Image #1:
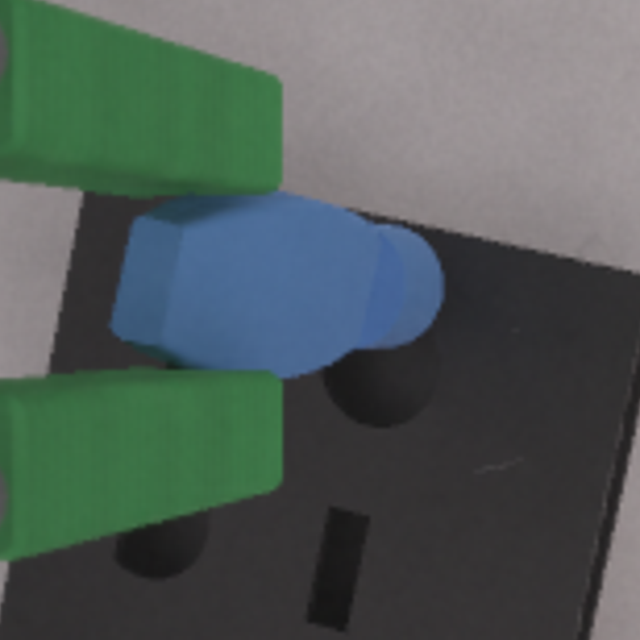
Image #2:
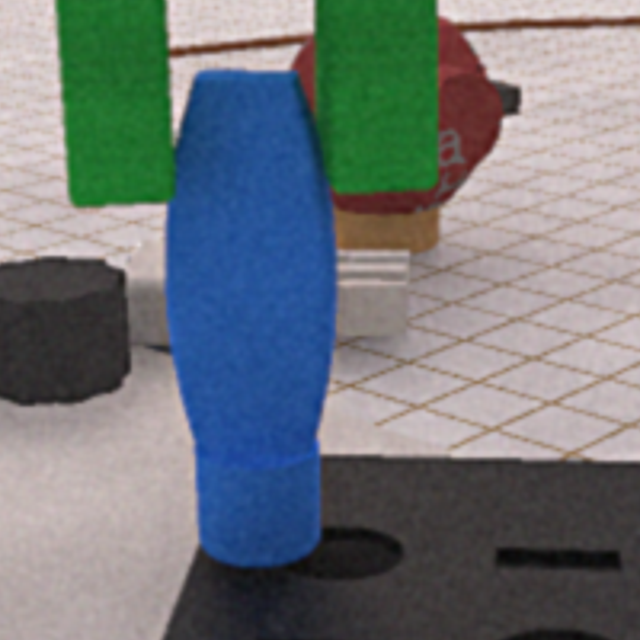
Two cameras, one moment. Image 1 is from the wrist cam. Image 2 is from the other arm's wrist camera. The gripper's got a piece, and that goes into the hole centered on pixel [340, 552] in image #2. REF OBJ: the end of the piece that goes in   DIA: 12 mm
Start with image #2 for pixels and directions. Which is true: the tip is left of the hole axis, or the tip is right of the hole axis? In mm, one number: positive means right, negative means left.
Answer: -8
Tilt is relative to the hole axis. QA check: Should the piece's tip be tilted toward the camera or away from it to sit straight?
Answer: The tip should be tilted 2.3° toward the camera.
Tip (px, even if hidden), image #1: (388, 286)
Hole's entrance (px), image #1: (380, 364)
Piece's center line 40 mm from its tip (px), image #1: (187, 282)
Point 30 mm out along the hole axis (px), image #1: (253, 378)
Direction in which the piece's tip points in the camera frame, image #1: [0.27, 0.00, 0.96]
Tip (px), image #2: (259, 539)
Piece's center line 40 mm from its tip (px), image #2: (247, 141)
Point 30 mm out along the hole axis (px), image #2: (335, 257)
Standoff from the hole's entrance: 1 mm
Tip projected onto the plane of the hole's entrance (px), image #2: (259, 551)
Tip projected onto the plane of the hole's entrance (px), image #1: (392, 286)
